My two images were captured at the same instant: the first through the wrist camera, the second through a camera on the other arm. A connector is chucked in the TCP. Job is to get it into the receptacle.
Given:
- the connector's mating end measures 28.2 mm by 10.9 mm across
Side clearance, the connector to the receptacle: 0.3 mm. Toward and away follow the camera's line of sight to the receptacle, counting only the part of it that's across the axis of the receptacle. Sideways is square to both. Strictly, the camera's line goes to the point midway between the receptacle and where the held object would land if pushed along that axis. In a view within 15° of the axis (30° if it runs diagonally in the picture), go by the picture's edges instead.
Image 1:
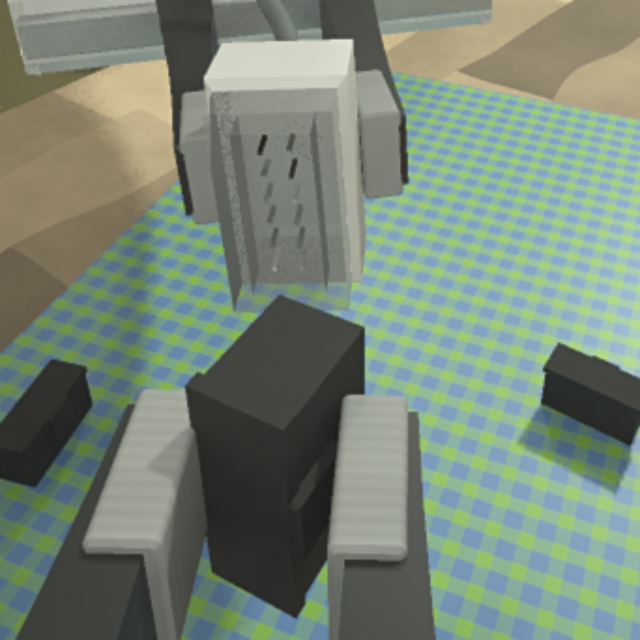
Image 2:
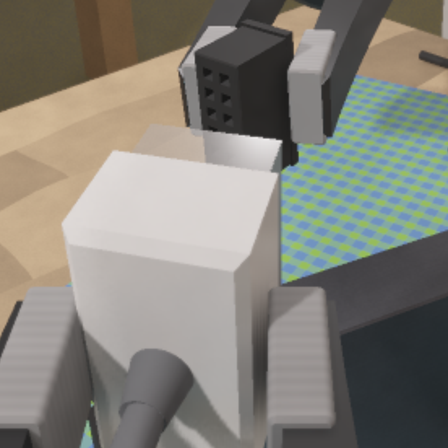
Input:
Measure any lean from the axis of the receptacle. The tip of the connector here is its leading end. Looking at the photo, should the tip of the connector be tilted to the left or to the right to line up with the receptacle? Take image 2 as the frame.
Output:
To the right.

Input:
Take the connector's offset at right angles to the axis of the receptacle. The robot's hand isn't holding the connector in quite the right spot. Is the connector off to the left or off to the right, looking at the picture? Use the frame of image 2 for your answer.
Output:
It's off to the left.

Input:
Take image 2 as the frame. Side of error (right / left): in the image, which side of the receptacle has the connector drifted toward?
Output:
Left

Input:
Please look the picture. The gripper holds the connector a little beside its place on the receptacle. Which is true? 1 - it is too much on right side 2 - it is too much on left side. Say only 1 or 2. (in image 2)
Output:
2

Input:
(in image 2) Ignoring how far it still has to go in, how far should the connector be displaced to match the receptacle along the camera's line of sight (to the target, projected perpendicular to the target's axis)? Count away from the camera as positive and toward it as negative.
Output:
-7.1 mm
